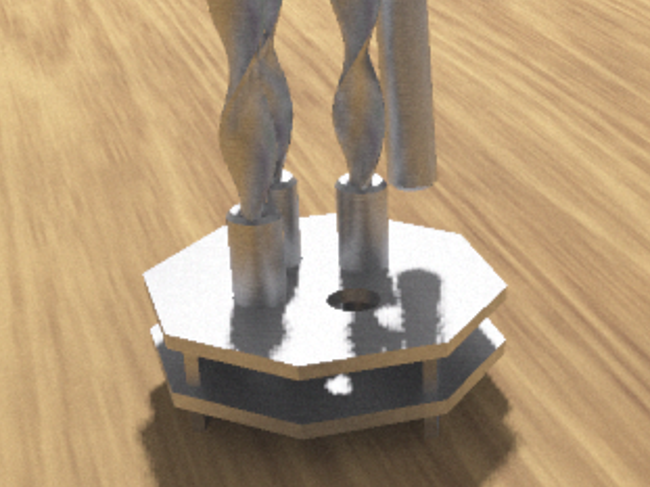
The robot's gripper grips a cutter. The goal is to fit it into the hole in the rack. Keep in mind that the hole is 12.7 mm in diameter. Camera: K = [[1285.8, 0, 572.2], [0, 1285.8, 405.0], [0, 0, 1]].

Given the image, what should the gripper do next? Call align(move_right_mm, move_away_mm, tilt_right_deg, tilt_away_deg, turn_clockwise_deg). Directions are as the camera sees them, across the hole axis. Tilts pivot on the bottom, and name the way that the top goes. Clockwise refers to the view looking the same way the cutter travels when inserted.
align(-14.7, -31.0, 3, -3, 0)
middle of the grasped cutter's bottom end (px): (412,184)
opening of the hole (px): (353,299)
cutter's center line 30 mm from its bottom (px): (404,62)
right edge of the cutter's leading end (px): (432,183)
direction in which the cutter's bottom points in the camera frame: [0.01, 0.88, 0.47]
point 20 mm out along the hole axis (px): (350,218)
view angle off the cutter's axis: 72°
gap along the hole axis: 16.3 mm
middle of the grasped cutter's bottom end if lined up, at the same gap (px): (350,234)
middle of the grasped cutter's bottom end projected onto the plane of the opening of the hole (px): (413,245)
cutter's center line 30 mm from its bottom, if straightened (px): (411,63)
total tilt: 4°
